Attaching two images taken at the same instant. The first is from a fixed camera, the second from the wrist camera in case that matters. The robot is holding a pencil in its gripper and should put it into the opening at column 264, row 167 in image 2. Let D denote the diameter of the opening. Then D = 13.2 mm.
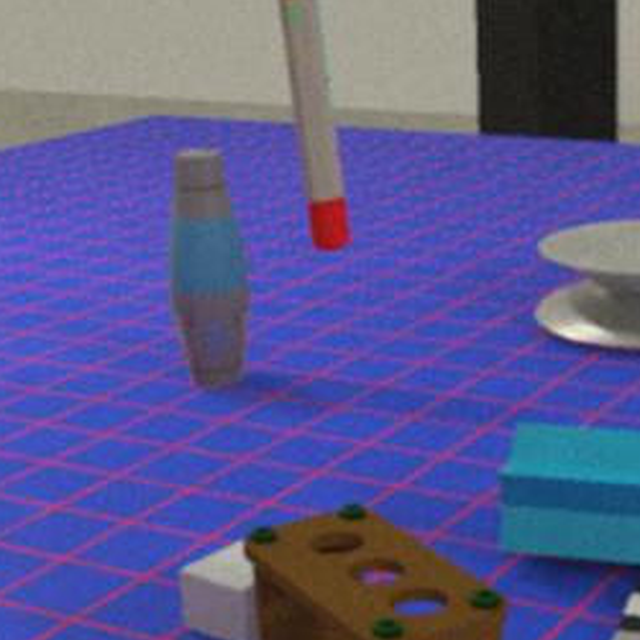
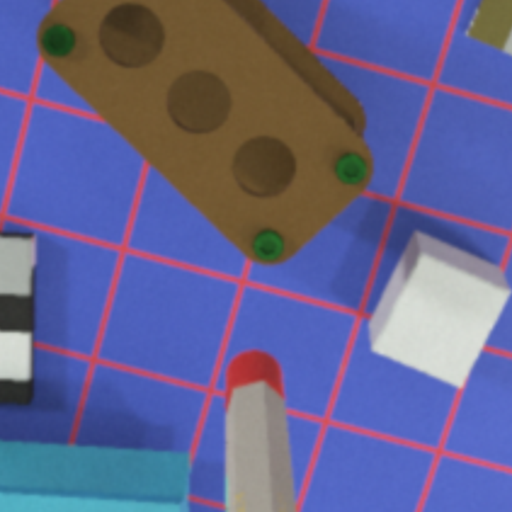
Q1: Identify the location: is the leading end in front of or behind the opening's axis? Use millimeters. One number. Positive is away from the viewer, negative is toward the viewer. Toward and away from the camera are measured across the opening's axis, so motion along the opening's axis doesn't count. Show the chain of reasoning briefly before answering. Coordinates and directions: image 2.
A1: Image 2: leading end at x=253, y=373, opening at x=264, y=167
Image 1: leading end at x=332, y=247, opening at x=336, y=542
Let g be the gap along the axis, d the offset away from image 2's camera, and s the offset to the right in image 2
s ≈ 3.7 mm
In image 2 it looks 31.1 mm out along the axis: 0.26 g + 0.96 d - 0.03 s = 31.1
In image 1 it looks 66.7 mm out along the axis: 0.92 g + 0.35 d + 0.18 s = 66.7
Solving: g = 66.2 mm, d = 14.6 mm
Answer: 14.6
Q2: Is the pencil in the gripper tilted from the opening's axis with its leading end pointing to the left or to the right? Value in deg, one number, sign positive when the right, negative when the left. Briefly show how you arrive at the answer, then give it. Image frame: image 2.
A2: Leading end at x=253, y=373
30 mm back along its center line: x=258, y=475
If it were straight, that would be at x=240, y=476
The difference has a component of 18.3 px to the right
At about 7.89 px/mm, that's 18.3 / 7.89 = 2.3 mm
Its tail end leans asin(2.3 / 30) = 4° that way, so its leading end points to the left
Answer: -4
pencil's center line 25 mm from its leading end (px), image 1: x=317, y=136
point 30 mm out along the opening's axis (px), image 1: x=329, y=421
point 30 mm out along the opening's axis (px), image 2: x=256, y=210
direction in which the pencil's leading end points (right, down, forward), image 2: [-0.09, -0.21, 0.97]
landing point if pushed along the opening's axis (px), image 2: x=271, y=234
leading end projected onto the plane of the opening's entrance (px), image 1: x=347, y=518
